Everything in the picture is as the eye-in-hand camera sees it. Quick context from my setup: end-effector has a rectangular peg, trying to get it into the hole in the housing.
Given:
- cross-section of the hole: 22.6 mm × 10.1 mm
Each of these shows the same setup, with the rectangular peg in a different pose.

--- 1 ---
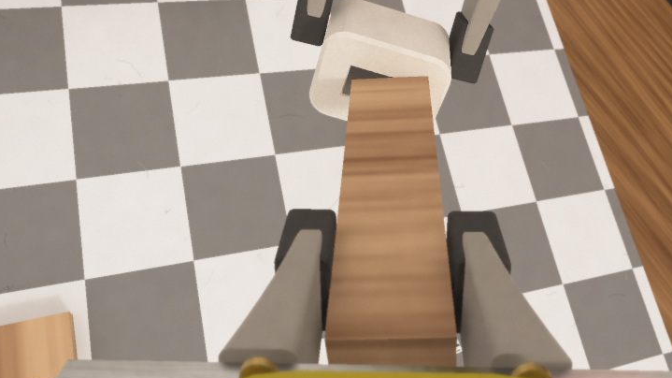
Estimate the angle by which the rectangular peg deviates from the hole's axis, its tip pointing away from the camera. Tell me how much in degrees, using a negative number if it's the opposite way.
3
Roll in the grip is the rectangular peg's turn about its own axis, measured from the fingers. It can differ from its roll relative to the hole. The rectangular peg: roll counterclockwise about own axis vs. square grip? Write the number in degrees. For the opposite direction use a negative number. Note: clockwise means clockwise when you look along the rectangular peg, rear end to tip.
3
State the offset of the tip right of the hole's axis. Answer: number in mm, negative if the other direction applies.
2
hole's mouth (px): [382, 91]
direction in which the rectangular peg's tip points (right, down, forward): [0.03, -0.55, 0.83]

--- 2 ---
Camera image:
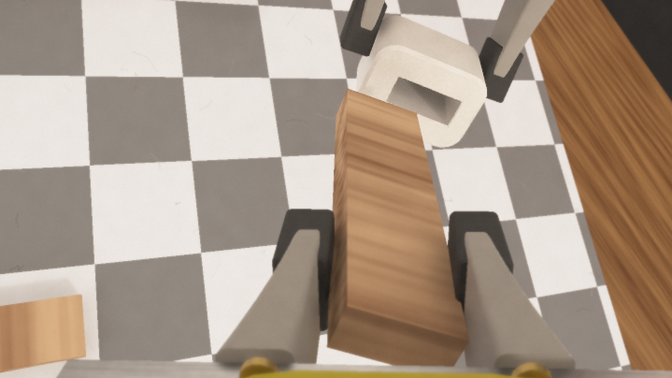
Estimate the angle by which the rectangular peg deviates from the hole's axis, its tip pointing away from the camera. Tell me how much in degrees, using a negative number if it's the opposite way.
7
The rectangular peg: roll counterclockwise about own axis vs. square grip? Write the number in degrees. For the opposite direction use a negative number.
-22
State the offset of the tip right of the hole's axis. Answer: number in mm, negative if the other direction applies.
-15
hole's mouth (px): [423, 102]
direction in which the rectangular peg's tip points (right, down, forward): [-0.03, -0.46, 0.89]

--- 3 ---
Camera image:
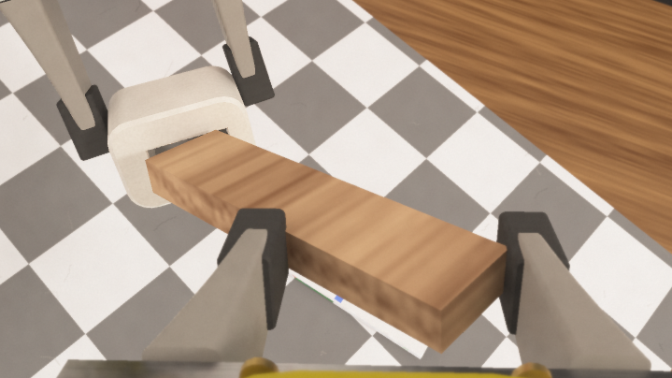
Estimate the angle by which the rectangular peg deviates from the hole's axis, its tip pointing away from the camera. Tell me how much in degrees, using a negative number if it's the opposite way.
5
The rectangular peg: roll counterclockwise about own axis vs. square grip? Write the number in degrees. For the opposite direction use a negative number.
5
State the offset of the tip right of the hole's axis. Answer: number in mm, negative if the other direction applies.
-2
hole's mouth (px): [192, 154]
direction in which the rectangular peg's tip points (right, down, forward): [-0.75, -0.25, 0.62]

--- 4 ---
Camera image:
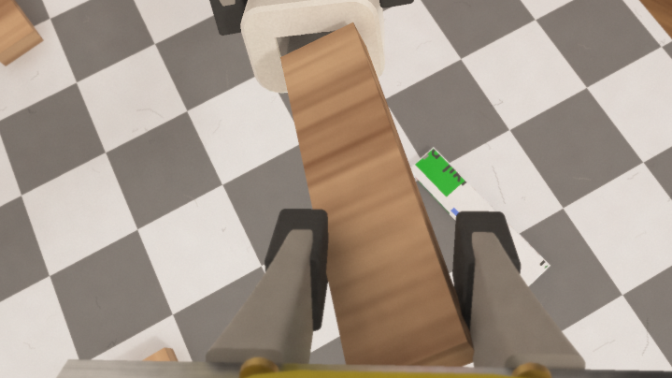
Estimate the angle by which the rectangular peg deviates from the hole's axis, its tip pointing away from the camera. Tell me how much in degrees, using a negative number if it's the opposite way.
-4
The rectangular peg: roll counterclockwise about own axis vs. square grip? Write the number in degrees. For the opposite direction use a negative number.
21
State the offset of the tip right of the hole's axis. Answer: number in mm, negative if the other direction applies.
2
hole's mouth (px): [318, 49]
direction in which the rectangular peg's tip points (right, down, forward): [-0.23, -0.71, 0.67]

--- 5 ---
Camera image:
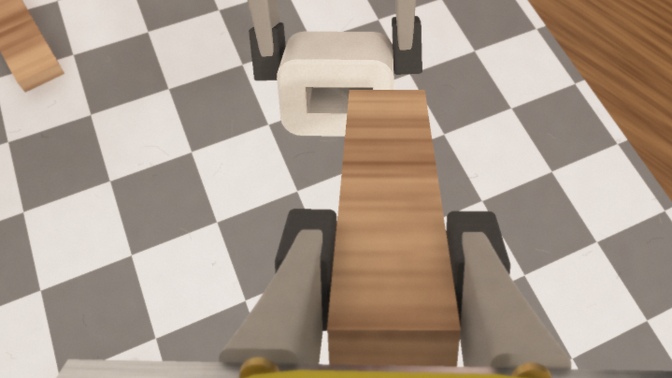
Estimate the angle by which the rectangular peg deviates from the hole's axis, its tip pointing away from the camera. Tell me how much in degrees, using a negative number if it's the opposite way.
3
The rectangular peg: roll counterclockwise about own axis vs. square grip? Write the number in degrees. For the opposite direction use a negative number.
0
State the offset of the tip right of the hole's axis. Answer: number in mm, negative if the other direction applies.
15
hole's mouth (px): [339, 101]
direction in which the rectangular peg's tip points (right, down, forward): [0.01, -0.50, 0.87]
